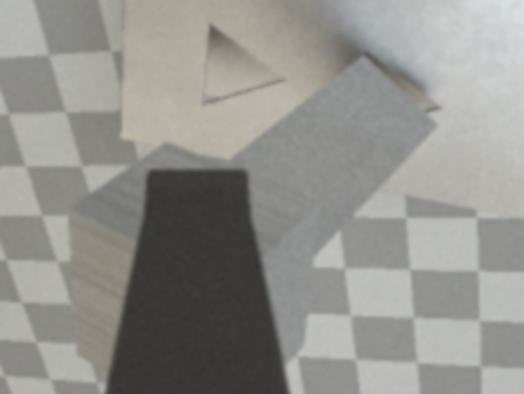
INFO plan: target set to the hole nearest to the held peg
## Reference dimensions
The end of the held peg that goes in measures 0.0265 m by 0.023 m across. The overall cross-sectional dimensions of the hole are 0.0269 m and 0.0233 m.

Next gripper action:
Tilt the held peg's back end 21° to the right and 3° further from the camera, pivoting on its tip. Turn it 4° clockwise, as seen from its back end. Then slide it straight in.
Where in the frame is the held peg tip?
[384, 107]
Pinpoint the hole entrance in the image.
[385, 97]
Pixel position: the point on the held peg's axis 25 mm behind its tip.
[341, 146]
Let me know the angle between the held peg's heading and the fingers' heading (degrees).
36
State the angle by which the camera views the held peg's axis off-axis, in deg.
34
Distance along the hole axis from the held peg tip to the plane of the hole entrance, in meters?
0.0052 m
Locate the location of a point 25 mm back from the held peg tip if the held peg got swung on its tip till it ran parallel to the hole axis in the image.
[378, 159]
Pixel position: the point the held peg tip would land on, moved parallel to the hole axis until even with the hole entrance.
[385, 97]
